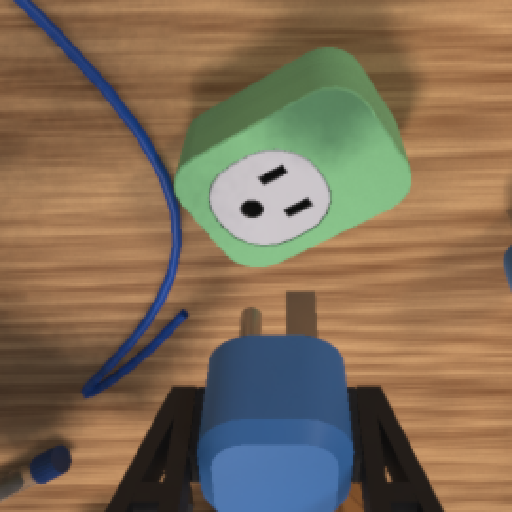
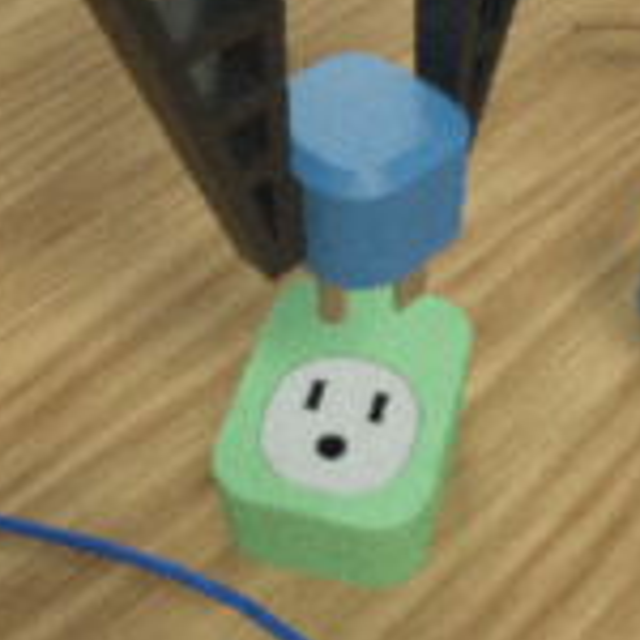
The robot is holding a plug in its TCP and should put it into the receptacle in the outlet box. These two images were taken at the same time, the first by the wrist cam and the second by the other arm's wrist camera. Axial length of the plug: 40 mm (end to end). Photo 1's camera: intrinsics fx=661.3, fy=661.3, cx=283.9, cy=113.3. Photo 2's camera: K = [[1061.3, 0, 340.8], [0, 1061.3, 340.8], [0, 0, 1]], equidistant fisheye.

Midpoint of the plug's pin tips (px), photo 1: (277, 313)
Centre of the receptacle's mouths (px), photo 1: (269, 199)
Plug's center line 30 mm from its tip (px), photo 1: (275, 435)
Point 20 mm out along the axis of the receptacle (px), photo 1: (268, 249)
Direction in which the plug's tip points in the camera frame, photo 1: [0.00, -0.49, 0.87]
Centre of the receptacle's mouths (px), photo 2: (339, 422)
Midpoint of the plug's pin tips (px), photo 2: (359, 297)
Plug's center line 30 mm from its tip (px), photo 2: (356, 158)
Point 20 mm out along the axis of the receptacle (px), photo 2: (336, 357)
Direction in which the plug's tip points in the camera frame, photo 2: [0.03, 0.64, 0.77]
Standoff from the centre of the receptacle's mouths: 37 mm
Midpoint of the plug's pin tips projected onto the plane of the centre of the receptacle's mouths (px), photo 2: (362, 427)
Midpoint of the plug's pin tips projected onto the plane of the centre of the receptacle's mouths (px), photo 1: (278, 211)

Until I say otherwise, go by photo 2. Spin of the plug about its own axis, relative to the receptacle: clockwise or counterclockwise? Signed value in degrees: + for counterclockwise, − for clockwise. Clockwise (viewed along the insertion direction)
-32.4

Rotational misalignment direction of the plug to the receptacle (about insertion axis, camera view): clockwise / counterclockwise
clockwise

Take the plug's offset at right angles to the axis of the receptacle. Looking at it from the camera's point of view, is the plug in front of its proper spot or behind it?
front

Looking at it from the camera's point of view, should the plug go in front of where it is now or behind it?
behind

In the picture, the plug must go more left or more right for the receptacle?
More left

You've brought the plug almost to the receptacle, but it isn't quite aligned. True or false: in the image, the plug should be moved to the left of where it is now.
True

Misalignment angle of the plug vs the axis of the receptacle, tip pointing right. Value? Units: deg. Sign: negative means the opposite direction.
0.0

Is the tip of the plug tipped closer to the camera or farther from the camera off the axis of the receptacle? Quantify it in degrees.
0.0°

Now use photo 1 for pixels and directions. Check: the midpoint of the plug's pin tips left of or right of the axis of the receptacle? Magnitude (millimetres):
Right, 2 mm
